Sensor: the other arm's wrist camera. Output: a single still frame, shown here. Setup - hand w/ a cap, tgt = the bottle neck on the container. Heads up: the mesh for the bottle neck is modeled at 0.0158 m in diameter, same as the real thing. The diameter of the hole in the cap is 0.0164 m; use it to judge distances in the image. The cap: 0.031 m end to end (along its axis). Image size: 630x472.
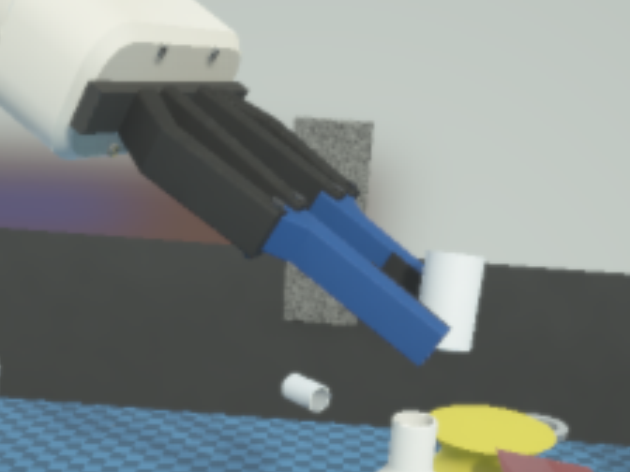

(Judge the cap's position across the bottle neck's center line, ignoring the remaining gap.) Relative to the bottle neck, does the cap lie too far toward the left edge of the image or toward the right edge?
It lies too far toward the right edge.

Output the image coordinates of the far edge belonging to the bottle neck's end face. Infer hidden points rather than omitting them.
[416, 411]

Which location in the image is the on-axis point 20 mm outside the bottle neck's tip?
[421, 364]

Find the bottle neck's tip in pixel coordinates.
[415, 419]

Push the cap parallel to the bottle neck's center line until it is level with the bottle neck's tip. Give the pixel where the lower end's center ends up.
[431, 422]

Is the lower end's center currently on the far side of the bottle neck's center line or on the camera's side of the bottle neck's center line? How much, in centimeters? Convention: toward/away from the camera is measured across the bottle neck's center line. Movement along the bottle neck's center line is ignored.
Hard to tell from this view: probably between 0.50 cm to the camera's side and 0.70 cm to the far side. I'd look again from closer, or from another side.

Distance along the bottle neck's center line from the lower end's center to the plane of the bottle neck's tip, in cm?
2.73 cm

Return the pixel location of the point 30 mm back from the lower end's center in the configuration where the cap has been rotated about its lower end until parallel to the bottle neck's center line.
[452, 257]

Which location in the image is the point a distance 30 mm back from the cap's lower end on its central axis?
[455, 256]

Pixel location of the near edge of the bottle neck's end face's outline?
[414, 427]

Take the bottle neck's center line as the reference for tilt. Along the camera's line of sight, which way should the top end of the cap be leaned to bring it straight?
Toward the camera

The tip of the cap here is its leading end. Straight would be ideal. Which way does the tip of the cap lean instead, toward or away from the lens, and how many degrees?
Toward the lens, 12°

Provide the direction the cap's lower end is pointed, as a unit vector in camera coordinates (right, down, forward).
[-0.13, 0.97, 0.20]
